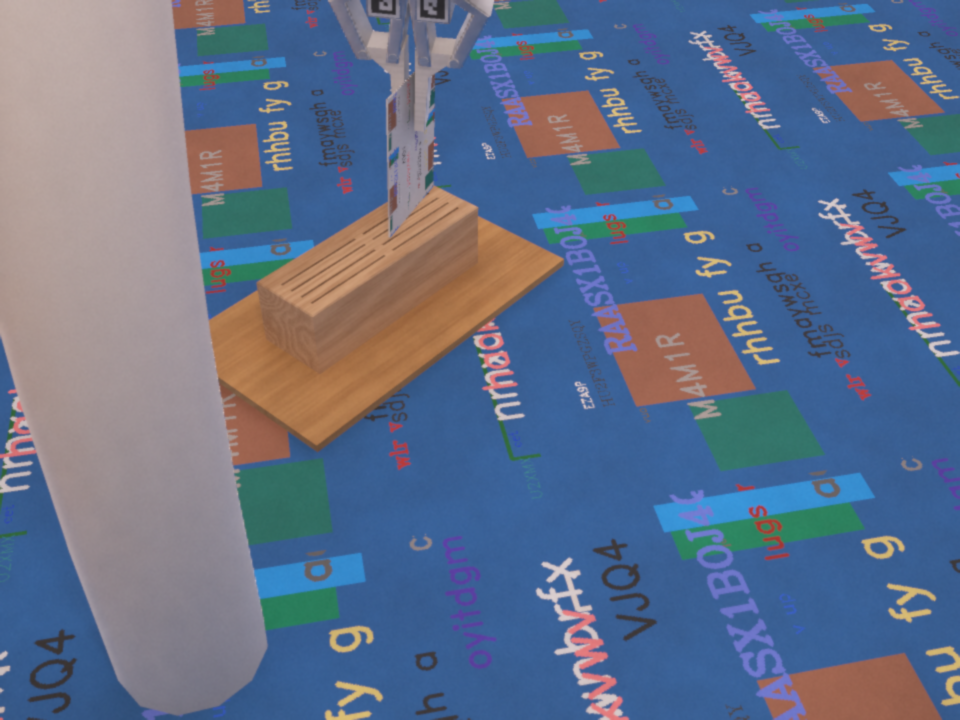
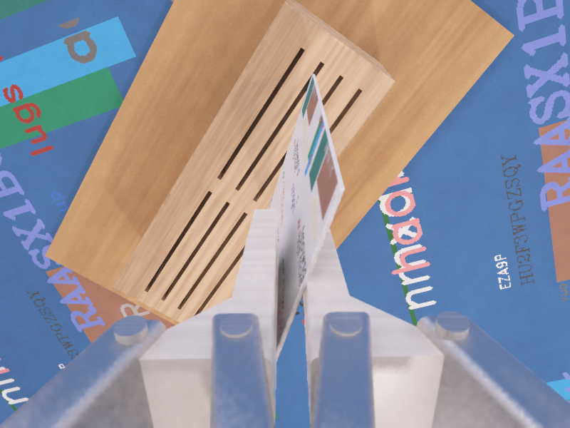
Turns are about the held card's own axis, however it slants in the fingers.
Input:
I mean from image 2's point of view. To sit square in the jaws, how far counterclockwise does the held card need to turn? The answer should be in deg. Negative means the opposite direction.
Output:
18

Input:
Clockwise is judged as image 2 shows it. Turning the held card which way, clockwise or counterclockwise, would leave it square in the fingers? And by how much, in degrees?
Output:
Counterclockwise, 18 degrees

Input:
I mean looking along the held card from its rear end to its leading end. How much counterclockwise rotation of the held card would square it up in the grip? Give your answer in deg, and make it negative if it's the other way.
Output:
18

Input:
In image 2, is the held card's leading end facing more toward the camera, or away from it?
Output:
Away

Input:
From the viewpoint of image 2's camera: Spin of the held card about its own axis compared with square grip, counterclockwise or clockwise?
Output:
Clockwise
